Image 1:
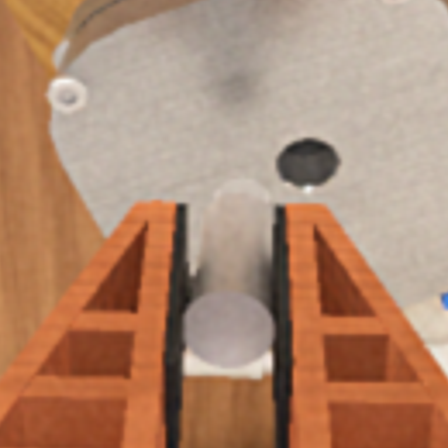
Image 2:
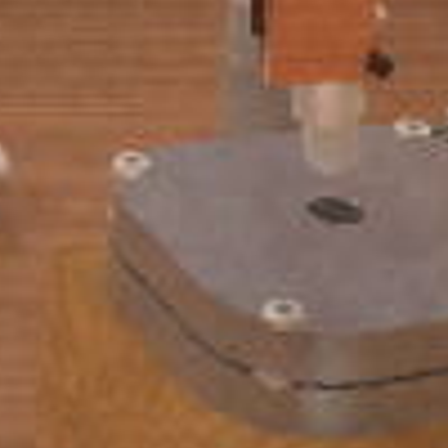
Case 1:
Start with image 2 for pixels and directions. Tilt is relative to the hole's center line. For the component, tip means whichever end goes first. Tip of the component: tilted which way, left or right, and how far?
11° to the right
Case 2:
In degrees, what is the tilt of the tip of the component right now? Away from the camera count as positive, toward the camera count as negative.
+7°
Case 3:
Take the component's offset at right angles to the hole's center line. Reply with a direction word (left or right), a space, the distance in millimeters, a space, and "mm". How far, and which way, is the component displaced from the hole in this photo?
left 1.2 mm
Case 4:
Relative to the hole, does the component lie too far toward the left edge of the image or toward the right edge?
It lies too far toward the left edge.
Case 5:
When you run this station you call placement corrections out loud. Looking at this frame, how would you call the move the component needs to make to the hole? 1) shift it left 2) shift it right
2
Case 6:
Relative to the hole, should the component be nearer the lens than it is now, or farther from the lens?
Farther
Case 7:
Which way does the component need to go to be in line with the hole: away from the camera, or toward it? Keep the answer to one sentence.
It needs to go away from the camera.
